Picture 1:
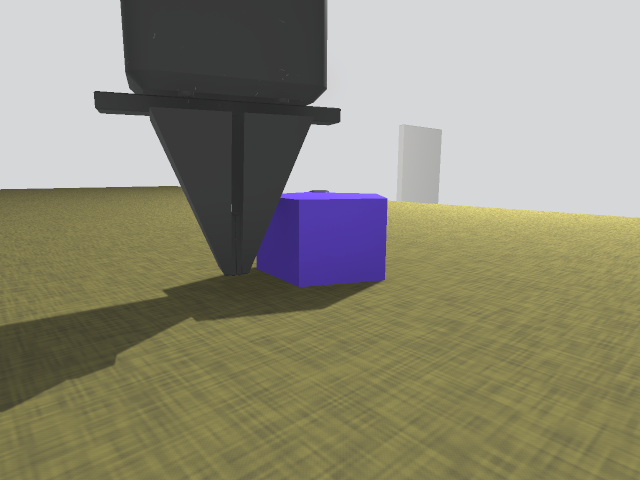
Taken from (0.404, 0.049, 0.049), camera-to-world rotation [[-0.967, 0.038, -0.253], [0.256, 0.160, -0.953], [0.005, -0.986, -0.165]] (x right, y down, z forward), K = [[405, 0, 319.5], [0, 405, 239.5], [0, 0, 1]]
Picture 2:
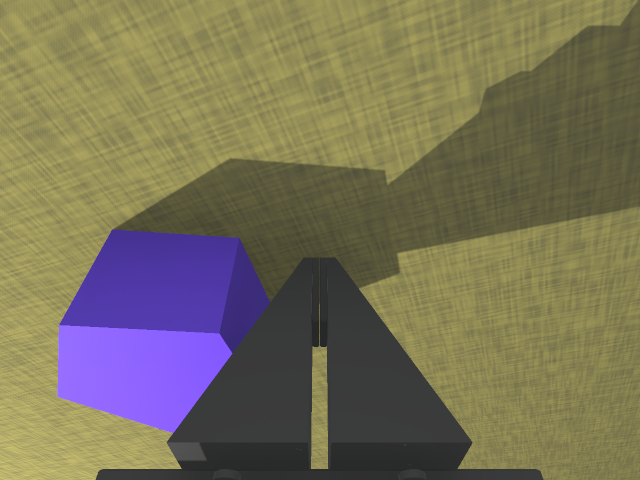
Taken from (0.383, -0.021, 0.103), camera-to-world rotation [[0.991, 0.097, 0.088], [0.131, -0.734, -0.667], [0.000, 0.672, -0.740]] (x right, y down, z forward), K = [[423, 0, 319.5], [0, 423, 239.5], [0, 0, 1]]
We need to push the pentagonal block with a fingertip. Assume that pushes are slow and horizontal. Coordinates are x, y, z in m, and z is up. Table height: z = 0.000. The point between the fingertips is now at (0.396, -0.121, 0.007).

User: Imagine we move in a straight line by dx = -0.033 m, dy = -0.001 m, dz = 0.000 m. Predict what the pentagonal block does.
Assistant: It slides, and turns counterclockwise by about 20° (seen from above).

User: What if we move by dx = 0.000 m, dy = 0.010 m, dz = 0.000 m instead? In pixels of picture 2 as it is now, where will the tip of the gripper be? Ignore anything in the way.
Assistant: (323, 249)

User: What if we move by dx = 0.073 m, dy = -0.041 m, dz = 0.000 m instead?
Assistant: (485, 355)

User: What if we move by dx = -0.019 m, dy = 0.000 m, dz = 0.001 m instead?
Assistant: (262, 267)
